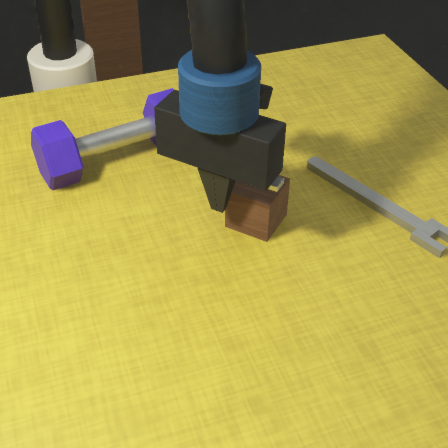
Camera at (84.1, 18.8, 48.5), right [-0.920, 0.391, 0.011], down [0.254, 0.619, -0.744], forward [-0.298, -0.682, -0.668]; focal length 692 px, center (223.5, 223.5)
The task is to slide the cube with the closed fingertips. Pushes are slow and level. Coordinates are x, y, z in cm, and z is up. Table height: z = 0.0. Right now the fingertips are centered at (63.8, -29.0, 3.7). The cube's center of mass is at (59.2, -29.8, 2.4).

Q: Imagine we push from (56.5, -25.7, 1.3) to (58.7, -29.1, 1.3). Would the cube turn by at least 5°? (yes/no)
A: no
